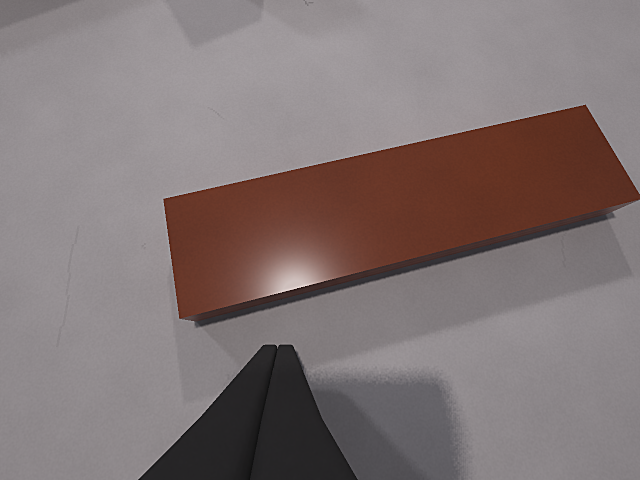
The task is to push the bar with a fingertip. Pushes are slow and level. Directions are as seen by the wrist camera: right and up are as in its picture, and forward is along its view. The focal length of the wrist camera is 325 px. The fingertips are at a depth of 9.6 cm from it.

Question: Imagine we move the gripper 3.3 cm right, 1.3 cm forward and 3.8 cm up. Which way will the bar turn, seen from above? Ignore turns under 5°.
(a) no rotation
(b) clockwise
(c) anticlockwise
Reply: b
